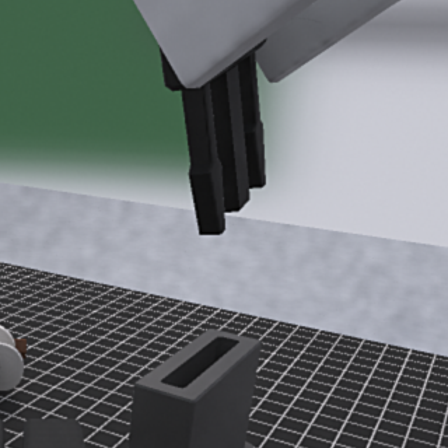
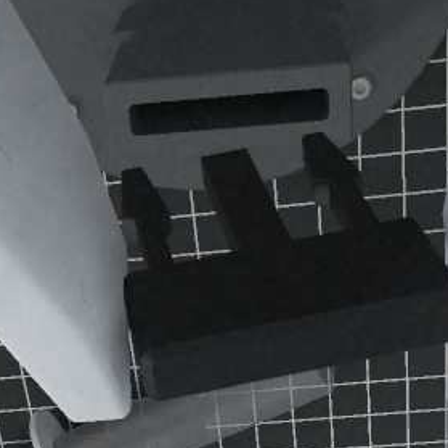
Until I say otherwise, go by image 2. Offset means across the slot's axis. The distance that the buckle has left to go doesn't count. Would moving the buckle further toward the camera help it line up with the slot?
No
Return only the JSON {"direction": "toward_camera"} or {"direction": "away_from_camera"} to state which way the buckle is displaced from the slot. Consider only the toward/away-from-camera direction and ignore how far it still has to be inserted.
{"direction": "toward_camera"}
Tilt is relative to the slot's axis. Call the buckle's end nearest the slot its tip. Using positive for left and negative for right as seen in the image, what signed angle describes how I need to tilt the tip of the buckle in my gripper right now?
-13°
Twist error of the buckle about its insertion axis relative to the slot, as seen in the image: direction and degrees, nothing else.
counterclockwise 2°
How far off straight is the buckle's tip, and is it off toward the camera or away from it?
8°, toward the camera
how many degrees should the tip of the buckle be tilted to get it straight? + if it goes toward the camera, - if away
-8°
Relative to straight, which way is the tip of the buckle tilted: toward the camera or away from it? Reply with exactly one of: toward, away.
toward
